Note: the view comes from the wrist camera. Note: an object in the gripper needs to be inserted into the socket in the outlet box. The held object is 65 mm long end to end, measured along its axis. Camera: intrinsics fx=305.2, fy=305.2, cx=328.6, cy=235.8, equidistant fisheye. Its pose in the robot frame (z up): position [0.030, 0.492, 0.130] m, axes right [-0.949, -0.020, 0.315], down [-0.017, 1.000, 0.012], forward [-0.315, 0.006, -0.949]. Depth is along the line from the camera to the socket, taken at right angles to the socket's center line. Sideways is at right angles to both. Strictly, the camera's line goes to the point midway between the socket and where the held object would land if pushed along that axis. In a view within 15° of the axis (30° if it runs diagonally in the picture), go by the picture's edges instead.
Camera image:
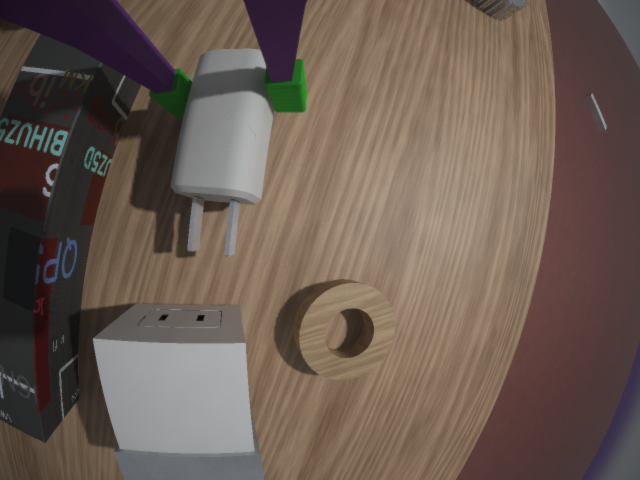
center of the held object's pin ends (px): (211, 253)
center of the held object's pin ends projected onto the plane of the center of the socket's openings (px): (212, 318)
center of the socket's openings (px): (181, 317)
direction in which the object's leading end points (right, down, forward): [-0.11, 0.99, 0.00]
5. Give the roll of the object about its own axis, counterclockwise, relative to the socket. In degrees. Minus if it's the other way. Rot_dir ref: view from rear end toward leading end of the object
-17
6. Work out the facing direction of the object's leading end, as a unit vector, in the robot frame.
[0.09, 1.00, -0.02]
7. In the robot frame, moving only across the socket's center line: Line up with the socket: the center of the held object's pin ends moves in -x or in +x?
+x
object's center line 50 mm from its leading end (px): (233, 103)
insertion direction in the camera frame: [-0.02, 1.00, 0.01]
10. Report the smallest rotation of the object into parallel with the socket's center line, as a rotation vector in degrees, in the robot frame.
[1, 0, 5]
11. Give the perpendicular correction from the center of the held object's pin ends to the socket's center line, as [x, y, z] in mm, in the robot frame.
[10.4, 0.0, -0.3]
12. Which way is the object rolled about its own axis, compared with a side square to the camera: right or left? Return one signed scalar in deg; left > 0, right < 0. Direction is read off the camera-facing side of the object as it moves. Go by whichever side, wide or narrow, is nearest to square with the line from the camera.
20
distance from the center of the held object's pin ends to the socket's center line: 10 mm
